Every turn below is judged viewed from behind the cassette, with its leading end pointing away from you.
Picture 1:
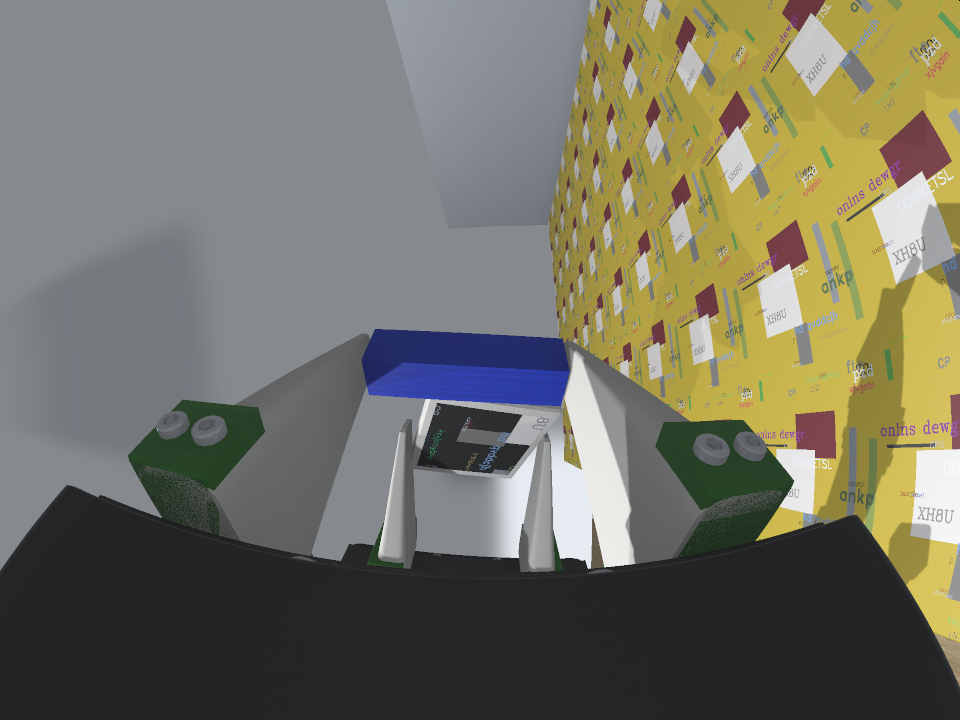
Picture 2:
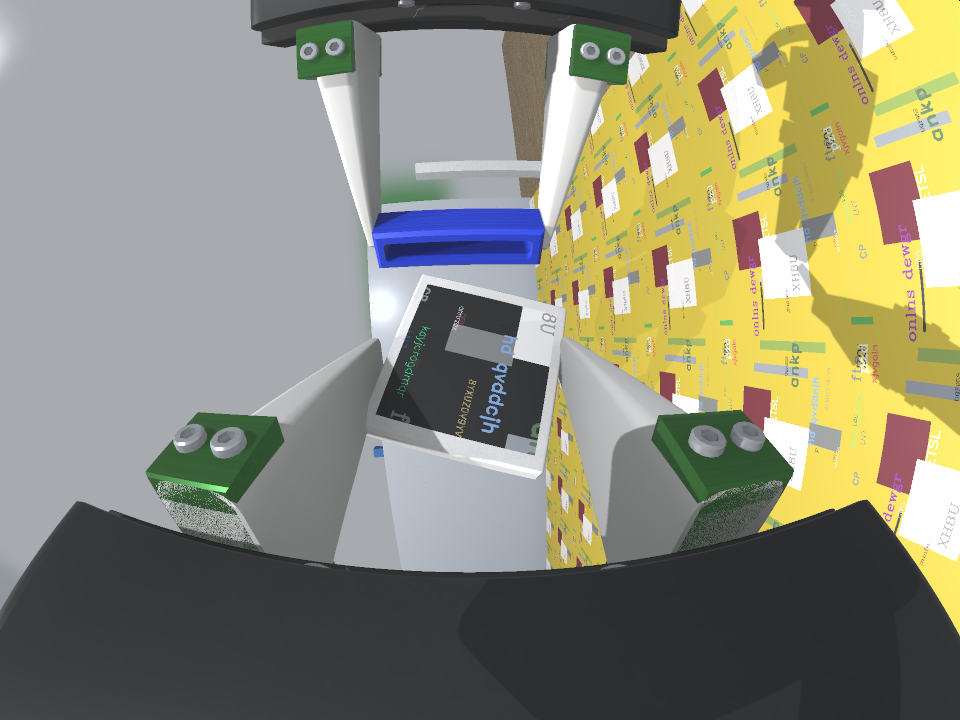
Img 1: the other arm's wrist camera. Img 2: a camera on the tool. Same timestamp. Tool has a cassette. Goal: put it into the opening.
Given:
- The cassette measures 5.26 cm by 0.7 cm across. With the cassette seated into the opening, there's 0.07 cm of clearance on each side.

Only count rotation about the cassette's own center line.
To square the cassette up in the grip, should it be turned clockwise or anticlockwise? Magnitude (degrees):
5° anticlockwise
